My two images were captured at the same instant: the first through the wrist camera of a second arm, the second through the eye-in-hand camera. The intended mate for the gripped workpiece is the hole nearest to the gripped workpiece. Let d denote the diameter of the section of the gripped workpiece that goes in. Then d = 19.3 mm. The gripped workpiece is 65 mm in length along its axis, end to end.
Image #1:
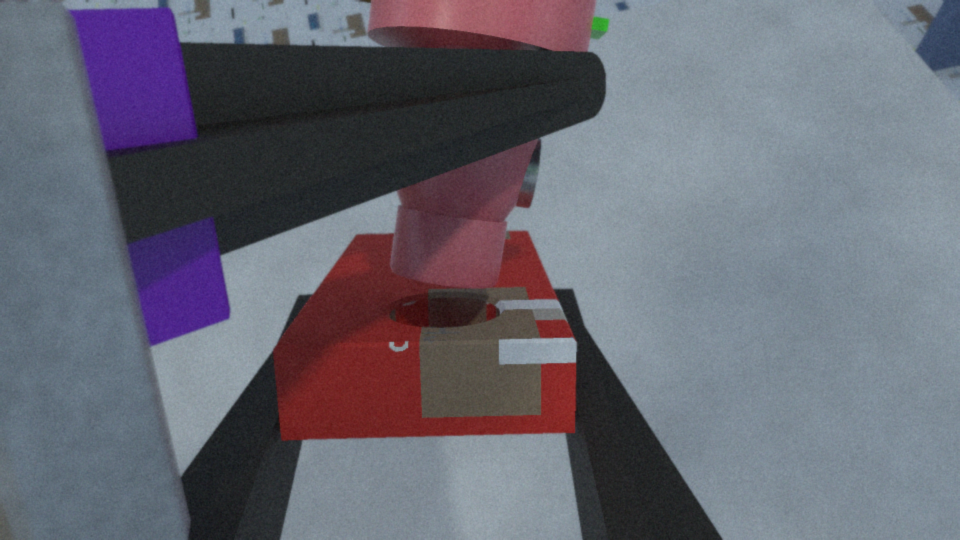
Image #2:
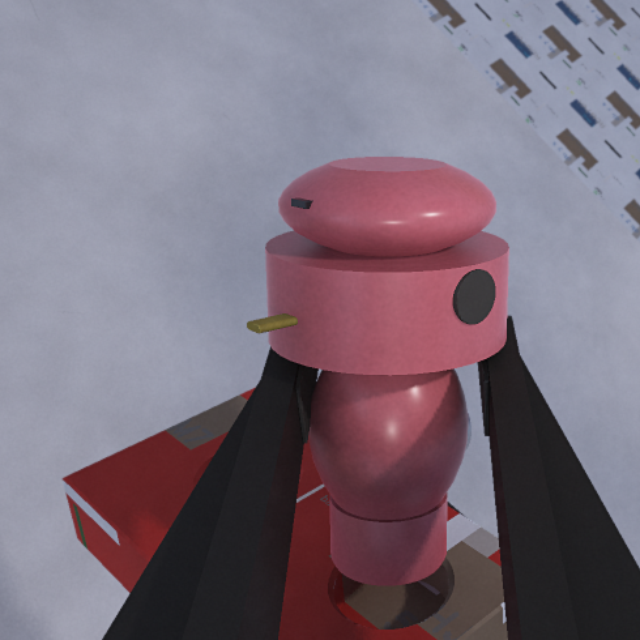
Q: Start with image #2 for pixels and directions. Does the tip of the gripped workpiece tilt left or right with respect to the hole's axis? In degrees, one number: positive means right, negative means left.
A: -4
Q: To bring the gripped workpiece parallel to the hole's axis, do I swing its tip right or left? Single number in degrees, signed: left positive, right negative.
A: -4
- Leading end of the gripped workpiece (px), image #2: [388, 555]
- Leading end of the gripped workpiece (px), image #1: [443, 277]
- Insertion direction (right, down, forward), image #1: [0.02, 0.97, 0.25]
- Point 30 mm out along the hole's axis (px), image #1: [439, 137]
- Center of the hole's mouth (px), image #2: [391, 581]
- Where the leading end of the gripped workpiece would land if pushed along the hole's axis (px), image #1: [444, 308]
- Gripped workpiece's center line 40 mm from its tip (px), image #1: [477, 45]
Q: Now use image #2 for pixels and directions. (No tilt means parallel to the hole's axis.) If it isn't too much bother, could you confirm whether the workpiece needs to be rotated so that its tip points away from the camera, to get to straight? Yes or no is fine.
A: Yes
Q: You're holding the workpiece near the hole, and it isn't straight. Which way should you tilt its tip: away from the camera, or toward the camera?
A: away
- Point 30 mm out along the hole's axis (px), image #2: [381, 435]
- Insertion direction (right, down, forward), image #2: [0.02, 0.90, 0.44]
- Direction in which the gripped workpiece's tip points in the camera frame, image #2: [-0.02, 0.97, 0.26]
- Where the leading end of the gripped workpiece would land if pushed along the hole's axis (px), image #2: [390, 581]
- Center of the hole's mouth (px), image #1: [444, 308]
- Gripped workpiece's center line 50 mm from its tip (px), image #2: [388, 264]
